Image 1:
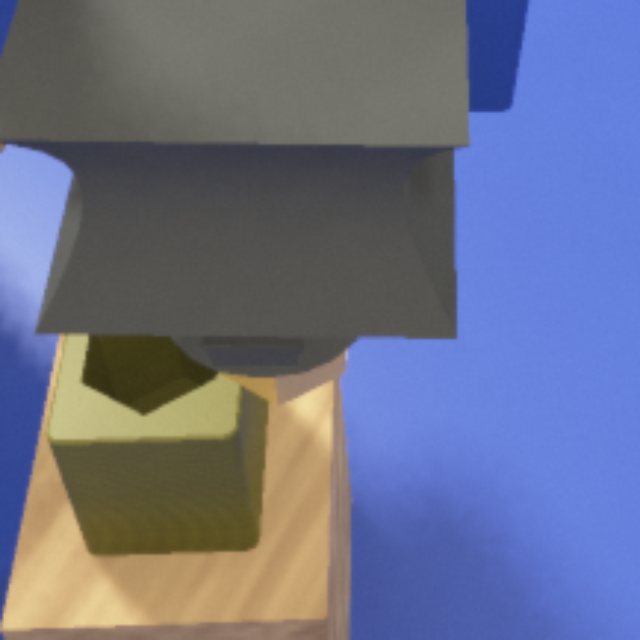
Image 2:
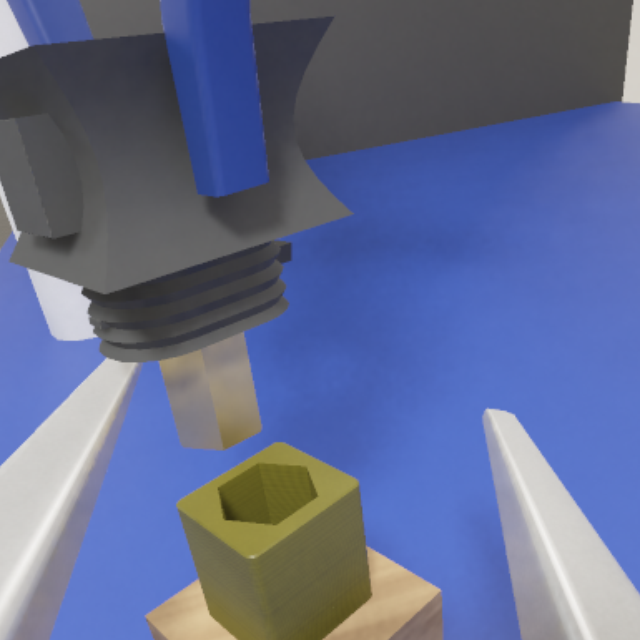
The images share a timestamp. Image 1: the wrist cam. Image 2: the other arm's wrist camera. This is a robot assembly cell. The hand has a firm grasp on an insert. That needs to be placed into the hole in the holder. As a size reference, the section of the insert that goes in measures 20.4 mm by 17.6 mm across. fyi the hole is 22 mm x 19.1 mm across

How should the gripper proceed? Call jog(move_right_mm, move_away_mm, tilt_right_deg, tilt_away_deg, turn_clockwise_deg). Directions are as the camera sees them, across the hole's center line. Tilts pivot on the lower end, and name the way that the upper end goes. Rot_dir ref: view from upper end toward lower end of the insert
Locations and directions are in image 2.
jog(6.5, -18.6, -1, -3, -2)
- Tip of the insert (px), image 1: (284, 342)
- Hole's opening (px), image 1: (153, 346)
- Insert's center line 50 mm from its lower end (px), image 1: (263, 102)
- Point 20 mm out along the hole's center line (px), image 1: (132, 260)
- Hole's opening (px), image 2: (266, 491)
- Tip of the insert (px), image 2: (221, 429)
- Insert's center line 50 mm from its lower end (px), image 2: (167, 194)
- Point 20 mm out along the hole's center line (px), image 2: (248, 406)
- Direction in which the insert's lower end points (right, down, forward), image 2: [0.13, 0.87, 0.48]
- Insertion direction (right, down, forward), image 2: [0.14, 0.84, 0.52]
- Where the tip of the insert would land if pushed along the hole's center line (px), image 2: (226, 451)
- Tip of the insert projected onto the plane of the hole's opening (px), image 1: (287, 366)
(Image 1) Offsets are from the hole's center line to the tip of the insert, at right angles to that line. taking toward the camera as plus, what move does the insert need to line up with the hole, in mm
-8.5 mm
